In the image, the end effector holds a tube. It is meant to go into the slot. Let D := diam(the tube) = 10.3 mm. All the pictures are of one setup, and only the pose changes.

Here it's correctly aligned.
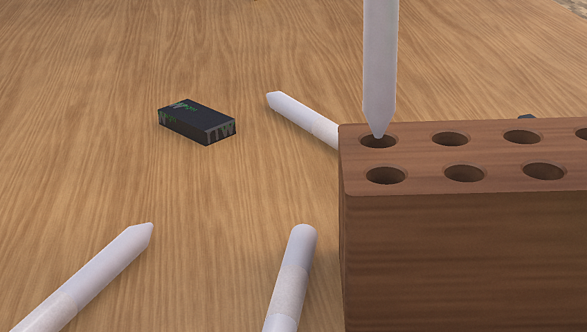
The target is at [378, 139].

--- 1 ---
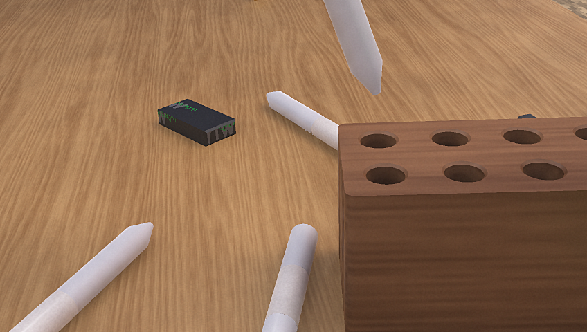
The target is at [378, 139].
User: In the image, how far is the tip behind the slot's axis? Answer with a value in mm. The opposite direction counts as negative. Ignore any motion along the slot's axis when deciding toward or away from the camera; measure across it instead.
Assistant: +2
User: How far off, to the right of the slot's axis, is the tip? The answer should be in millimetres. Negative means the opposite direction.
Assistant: -1
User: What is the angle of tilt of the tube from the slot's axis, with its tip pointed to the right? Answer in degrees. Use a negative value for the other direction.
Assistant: +20
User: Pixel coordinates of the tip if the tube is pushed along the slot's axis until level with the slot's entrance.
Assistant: [375, 137]
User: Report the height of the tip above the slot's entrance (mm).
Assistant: 15 mm

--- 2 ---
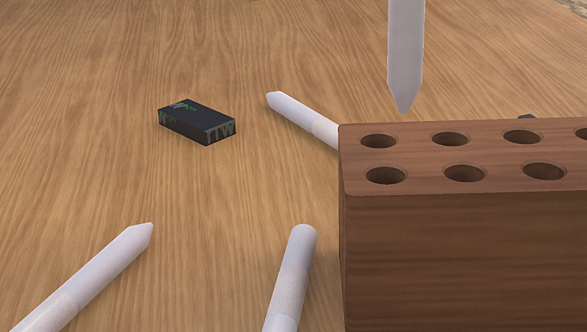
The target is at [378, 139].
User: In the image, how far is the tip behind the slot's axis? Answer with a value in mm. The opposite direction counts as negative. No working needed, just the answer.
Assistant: -5
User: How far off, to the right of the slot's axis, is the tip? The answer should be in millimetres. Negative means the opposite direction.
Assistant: +8
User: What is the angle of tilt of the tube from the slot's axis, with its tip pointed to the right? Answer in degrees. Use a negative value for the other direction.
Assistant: +1
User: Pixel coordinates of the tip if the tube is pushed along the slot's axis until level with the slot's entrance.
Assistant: [402, 147]
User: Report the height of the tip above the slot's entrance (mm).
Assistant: 12 mm

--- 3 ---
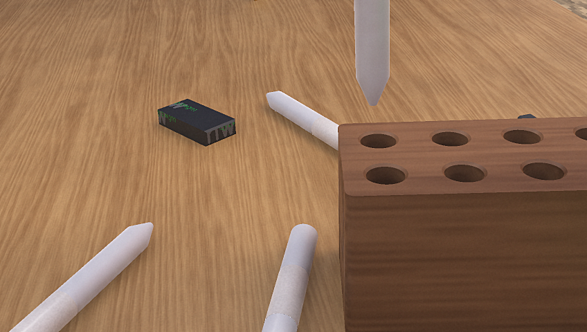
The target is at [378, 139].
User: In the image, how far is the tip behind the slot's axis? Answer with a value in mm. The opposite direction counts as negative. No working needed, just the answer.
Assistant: +1
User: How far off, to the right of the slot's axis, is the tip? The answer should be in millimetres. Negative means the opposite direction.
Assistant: -2
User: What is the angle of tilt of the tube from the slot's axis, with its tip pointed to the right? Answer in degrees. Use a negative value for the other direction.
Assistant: +2
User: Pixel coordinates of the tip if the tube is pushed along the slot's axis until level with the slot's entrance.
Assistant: [372, 137]
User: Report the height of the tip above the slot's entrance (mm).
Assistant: 12 mm

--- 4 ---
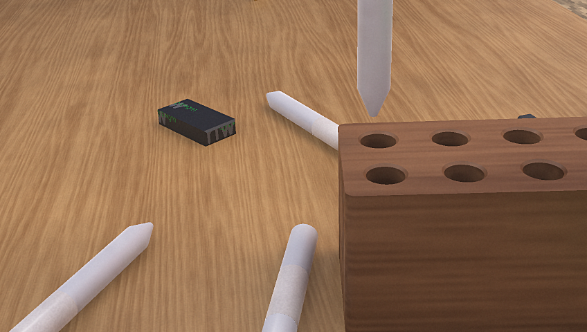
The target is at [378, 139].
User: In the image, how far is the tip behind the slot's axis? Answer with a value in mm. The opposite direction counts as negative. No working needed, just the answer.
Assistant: +1
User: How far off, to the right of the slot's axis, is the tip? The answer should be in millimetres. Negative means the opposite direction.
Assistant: -2
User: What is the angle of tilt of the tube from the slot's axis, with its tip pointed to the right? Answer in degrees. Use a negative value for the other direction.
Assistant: 0
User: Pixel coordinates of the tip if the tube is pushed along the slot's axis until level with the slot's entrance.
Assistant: [372, 138]
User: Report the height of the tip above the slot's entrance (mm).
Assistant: 8 mm

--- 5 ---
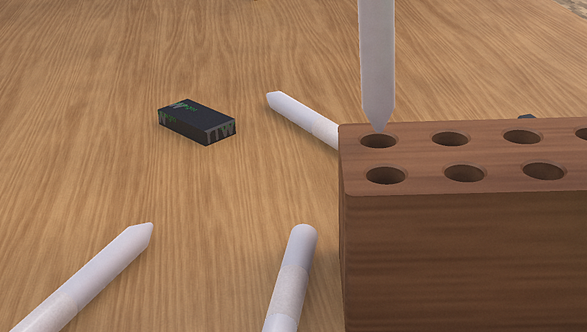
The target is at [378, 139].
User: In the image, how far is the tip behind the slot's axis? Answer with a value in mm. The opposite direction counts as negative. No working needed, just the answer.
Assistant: 0
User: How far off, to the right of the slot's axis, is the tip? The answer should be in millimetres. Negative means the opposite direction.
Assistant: 0
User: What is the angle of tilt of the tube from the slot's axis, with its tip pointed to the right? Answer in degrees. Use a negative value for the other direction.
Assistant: +2
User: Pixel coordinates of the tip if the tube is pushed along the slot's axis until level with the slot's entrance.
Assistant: [378, 139]
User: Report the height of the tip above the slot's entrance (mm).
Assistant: 3 mm

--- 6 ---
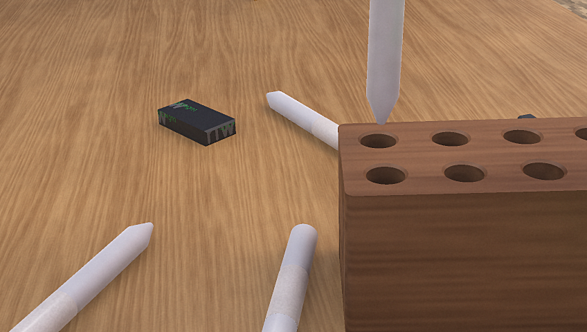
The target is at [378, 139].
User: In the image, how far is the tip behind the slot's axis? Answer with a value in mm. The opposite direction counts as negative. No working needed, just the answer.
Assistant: +1
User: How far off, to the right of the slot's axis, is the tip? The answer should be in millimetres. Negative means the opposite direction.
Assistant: +1
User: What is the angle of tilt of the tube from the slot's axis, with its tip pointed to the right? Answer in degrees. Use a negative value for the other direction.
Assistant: -1
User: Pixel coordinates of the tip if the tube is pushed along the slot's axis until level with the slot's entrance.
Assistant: [380, 137]
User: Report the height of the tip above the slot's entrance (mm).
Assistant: 5 mm

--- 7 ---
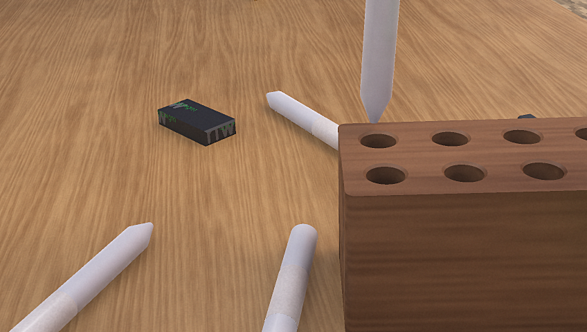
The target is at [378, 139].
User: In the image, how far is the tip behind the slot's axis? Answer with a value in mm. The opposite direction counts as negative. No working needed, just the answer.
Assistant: +8
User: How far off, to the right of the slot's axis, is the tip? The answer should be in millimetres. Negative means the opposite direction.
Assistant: -2
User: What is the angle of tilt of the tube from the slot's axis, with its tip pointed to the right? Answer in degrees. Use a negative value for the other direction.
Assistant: -3
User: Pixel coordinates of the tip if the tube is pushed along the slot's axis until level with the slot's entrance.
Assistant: [373, 128]
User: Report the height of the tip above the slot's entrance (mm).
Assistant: 2 mm
